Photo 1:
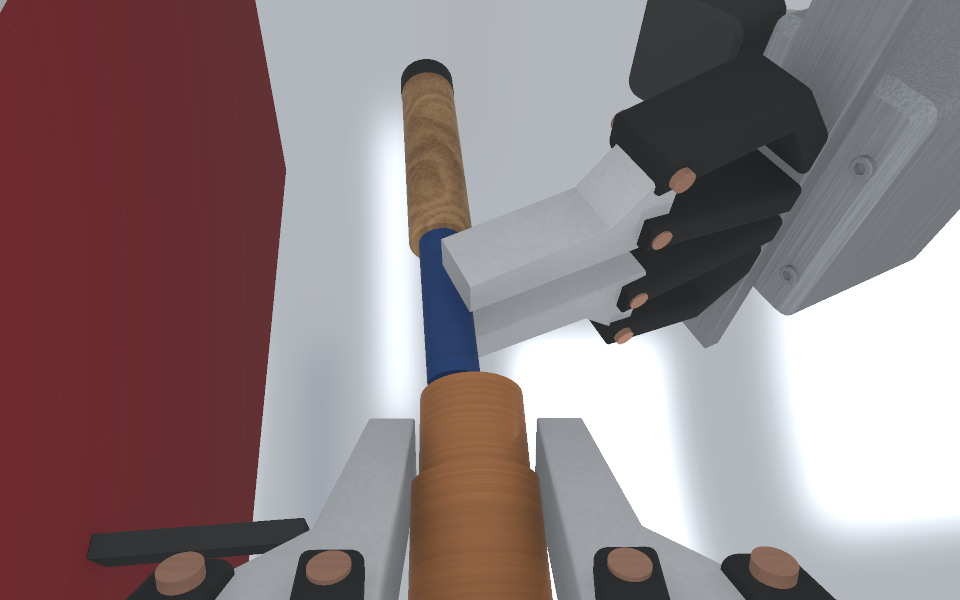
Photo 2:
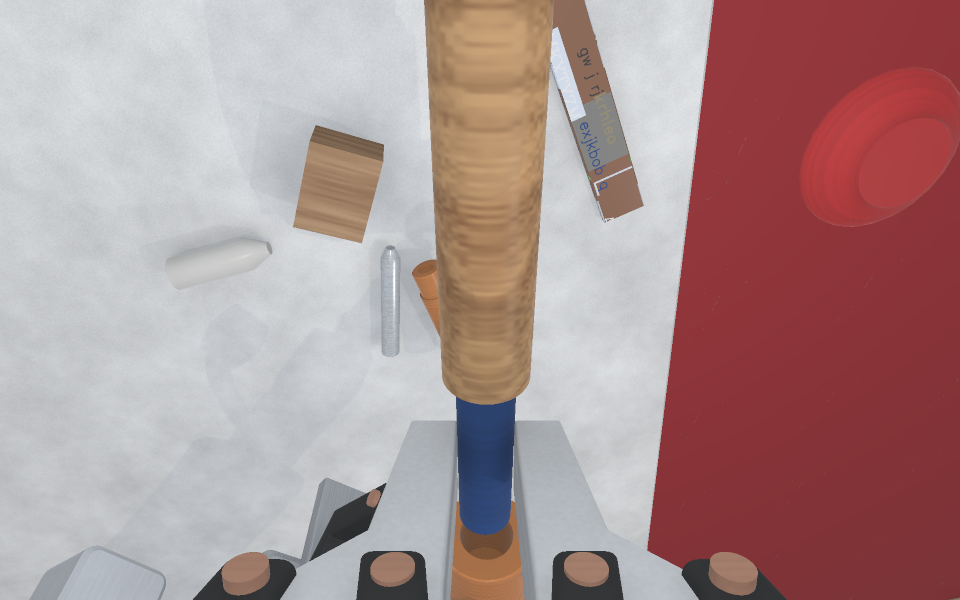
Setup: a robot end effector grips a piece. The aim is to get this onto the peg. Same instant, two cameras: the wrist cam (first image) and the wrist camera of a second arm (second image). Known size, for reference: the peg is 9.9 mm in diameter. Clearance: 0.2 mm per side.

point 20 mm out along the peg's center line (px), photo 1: [464, 492]
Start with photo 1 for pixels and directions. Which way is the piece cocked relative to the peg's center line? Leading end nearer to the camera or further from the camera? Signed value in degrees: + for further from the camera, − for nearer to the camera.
1.0
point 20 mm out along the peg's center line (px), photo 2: [484, 571]
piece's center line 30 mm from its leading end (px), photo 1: [479, 576]
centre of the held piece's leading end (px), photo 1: [471, 397]
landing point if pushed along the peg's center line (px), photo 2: [486, 524]
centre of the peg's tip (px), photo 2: [485, 512]
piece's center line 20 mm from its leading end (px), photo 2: [484, 585]
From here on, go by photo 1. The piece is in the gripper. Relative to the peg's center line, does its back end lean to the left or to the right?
left
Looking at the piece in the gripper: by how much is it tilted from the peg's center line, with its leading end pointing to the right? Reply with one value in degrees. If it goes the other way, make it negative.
3.4
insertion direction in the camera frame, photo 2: [0.00, -0.83, -0.56]
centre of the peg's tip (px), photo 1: [454, 383]
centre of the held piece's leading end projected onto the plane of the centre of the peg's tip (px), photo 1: [470, 383]
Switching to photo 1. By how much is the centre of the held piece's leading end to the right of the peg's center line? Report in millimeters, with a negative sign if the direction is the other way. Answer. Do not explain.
2.8
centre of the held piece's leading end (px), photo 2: [486, 534]
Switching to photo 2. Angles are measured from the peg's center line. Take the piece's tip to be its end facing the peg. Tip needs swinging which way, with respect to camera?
Away from the camera.
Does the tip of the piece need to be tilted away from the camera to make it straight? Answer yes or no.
yes
